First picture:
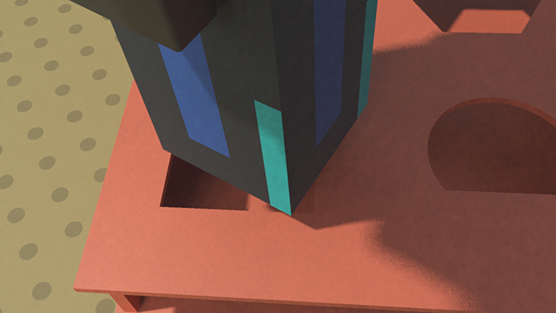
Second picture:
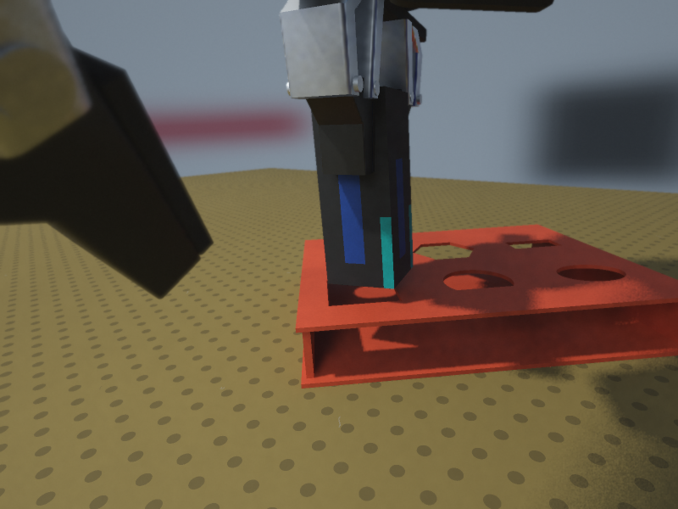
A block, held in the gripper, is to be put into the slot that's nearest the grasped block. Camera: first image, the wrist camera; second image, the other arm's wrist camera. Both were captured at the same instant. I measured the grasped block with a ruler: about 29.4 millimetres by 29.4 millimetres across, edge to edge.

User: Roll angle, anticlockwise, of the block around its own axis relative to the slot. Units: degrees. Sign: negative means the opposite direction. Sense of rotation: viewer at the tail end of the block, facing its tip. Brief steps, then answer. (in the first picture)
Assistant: Across its tip, its midline runs from [207, 99] to [331, 156]
Matched to the slot, that would run from [194, 125] to [341, 127]
So it's rolled about 28° clockwise
=> -28

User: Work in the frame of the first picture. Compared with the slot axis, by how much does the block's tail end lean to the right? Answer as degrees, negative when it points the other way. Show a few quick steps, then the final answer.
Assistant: Tip at [266, 126]
30 mm back along its center line: [250, 6]
If it were straight, that would be at [254, 8]
The difference has a component of 3.9 px to the left
At about 6.52 px/mm, that's 3.9 / 6.52 = 0.6 mm
Its tail end leans asin(0.6 / 30) = 1° that way, so its tip points to the right
=> -1

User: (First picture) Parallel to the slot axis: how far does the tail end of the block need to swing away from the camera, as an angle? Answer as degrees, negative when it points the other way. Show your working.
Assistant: If it were straight, the block would be seen about 37° from end-on
It's seen about 38° from end-on
Its tail end leans 38 - 37 = 1° further from the camera, so its tip points nearer to the camera
=> -1

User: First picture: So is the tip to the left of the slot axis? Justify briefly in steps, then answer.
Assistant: Tip at [266, 126], slot at [244, 146]
Gap along the axis ≈ 6.6 mm
Pushed straight in, it lands at [268, 145]
Its miss has a component of 24.3 px to the right
Scale that way ≈ 4.79 px/mm
Offset = 24.3 / 4.79 = 5.1 mm
=> no
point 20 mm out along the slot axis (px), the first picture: [233, 82]
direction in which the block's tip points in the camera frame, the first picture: [0.07, 0.57, 0.82]
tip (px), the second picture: [372, 274]
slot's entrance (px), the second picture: [361, 289]
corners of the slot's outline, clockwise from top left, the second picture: [326, 280], [389, 275], [401, 300], [328, 306]
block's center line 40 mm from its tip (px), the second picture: [366, 183]
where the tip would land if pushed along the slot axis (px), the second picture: [372, 288]

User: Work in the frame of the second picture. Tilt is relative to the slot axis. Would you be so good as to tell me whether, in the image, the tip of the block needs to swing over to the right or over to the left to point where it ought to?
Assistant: It needs to swing 2° over to the left.

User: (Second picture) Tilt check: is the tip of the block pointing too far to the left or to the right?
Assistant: right
